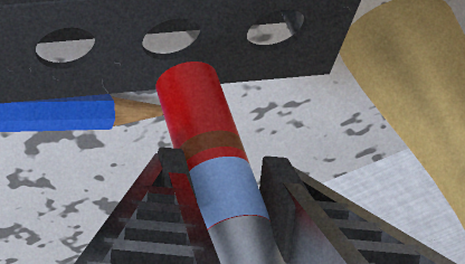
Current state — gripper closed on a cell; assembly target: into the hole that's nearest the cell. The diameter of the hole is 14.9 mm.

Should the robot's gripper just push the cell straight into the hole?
Yes. It's lined up and straight, so guide it straight in.
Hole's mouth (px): x=172, y=39
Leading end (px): x=185, y=80
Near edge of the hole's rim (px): x=166, y=20
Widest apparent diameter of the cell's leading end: 62 px
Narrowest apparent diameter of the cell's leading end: 36 px
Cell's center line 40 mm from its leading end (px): x=237, y=236
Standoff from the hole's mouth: 12.6 mm
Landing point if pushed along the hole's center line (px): x=172, y=40
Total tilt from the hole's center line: 0°
